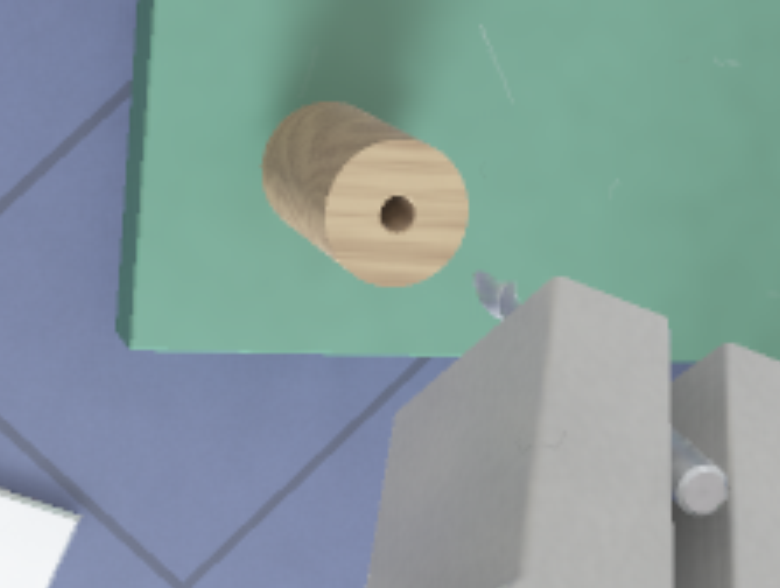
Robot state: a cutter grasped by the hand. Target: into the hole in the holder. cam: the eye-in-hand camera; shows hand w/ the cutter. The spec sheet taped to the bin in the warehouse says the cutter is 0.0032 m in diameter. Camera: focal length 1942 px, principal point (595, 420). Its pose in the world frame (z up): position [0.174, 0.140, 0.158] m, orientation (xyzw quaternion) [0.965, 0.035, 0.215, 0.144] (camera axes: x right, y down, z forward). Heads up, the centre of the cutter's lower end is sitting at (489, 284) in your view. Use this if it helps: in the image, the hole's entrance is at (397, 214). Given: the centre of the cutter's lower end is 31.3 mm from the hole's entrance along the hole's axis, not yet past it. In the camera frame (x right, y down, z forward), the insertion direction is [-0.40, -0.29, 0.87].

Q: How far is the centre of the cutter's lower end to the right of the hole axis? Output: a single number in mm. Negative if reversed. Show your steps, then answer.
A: Leading end at (489, 284), hole at (397, 214)
Gap along the axis ≈ 31.3 mm
Pushed straight in, it lands at (371, 207)
Its miss has a component of 26.6 px to the left
Scale that way ≈ 10.11 px/mm
Offset = 26.6 / 10.11 = 2.6 mm
Answer: -2.6

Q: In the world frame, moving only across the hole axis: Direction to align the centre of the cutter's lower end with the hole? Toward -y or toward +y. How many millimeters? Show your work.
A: Move to the right ≈ 2.6 mm, along [0.99, 0.14, 0.00]
Move toward the bottom of the picture ≈ 0.9 mm, along [0.14, -0.99, 0.00]
y: 2.6 × 0.14 + 0.9 × -0.99 = -0.5 mm
Answer: -y, 0.5 mm

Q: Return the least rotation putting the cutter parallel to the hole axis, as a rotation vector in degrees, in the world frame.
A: [-1, 6, 0]

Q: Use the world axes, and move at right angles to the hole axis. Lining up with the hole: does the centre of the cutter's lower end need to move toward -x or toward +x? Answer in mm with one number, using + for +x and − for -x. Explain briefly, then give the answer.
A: Move to the right ≈ 2.6 mm, along [0.99, 0.14, 0.00]
Move toward the bottom of the picture ≈ 0.9 mm, along [0.14, -0.99, 0.00]
x: 2.6 × 0.99 + 0.9 × 0.14 = 2.7 mm
Answer: 2.7

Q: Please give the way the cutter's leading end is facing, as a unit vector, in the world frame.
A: [0.11, 0.02, -0.99]

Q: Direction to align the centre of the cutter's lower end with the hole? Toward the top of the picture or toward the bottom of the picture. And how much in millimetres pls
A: Down, 0.9 mm
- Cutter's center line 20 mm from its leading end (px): (560, 353)
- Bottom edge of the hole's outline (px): (398, 231)
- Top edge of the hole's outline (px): (397, 196)
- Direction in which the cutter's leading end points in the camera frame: [-0.30, -0.31, 0.90]
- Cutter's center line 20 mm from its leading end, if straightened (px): (588, 349)
